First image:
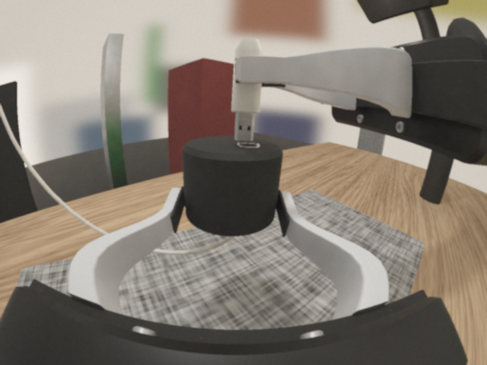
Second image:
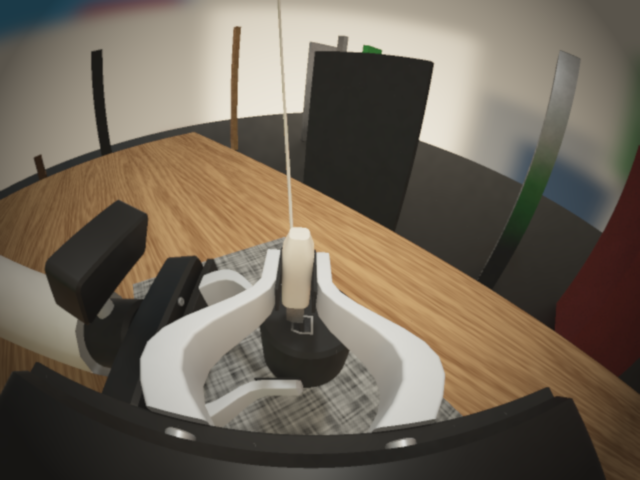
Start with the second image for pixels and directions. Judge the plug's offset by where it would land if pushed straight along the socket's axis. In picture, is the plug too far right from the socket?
No
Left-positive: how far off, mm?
3.5 mm
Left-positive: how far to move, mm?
-3.5 mm
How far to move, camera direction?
2.5 mm toward the camera.
